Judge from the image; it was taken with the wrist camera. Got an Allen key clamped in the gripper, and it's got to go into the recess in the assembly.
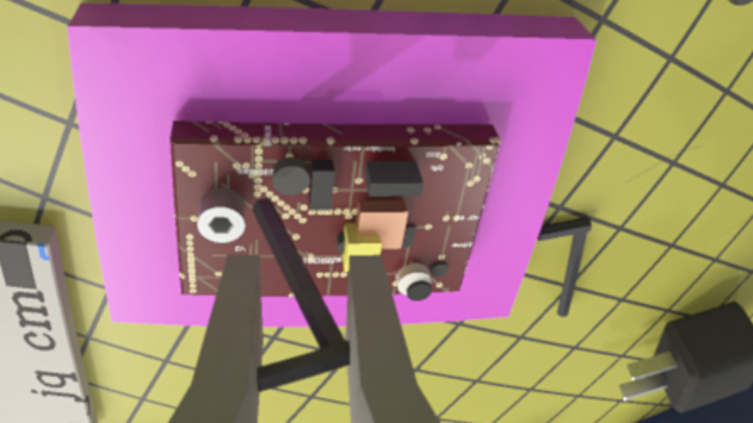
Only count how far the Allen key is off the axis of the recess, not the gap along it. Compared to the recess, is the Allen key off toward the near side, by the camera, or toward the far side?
Toward the near side, 8.1 mm.
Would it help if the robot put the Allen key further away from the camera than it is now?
Yes
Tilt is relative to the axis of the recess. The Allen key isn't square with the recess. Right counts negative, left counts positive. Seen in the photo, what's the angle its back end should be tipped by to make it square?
17°
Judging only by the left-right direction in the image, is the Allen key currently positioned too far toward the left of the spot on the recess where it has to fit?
No
